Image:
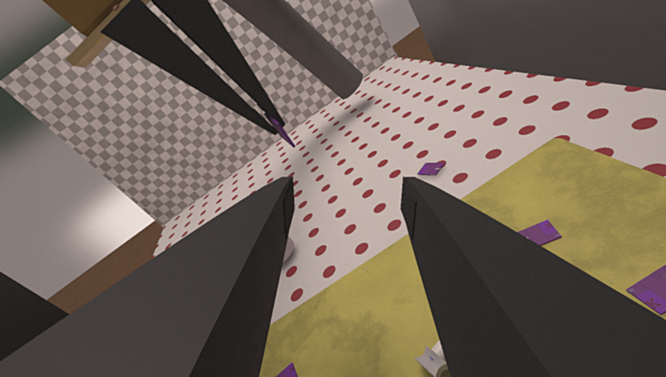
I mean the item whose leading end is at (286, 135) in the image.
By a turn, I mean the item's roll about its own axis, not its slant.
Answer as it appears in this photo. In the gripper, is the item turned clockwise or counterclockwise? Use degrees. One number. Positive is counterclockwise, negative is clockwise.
-9

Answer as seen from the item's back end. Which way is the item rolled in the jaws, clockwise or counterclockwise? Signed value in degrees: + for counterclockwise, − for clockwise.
9

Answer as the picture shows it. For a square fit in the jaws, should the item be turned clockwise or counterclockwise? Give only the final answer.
counterclockwise
